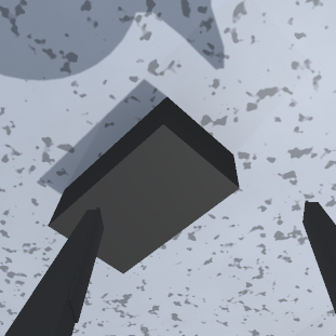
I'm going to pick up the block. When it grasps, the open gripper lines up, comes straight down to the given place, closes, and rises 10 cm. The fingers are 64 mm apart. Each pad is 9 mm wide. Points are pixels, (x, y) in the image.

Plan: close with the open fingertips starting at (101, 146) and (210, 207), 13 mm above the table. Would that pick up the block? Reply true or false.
true
